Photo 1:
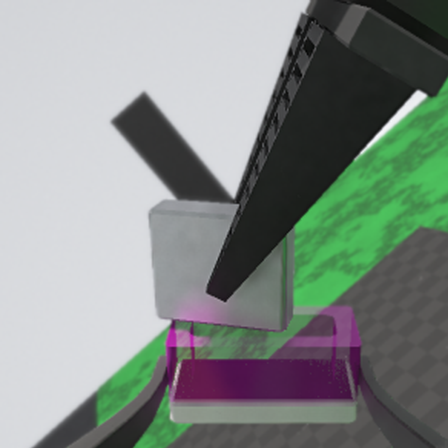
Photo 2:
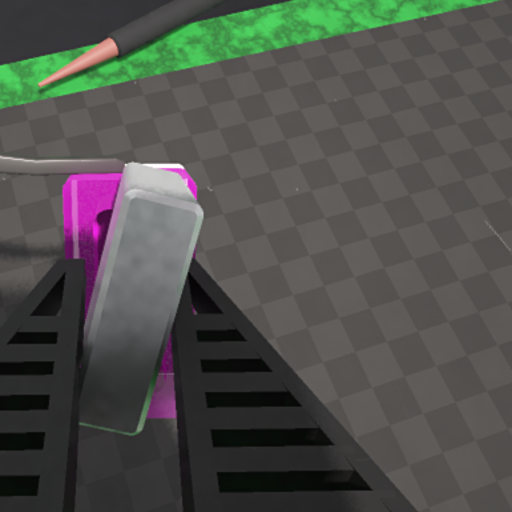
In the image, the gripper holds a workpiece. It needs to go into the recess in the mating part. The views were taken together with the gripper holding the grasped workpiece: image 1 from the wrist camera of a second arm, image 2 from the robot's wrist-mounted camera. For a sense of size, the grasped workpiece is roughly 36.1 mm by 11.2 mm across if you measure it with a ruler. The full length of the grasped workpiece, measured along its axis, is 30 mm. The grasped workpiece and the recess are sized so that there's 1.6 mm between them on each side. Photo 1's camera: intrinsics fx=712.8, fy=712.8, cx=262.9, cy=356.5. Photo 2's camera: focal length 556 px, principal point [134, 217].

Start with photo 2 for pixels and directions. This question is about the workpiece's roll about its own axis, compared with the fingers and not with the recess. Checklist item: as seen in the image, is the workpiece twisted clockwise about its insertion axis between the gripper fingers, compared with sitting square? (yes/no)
Yes
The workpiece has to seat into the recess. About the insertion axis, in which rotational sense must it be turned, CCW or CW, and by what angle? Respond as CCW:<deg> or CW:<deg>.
CCW:15
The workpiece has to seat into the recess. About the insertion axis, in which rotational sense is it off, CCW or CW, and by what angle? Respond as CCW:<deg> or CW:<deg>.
CW:15
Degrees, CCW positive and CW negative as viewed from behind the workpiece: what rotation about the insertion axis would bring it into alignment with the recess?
15°
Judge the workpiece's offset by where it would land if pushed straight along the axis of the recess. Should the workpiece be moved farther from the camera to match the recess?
Yes
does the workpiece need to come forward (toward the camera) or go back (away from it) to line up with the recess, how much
back, 10.5 mm
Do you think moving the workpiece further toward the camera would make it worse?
Yes
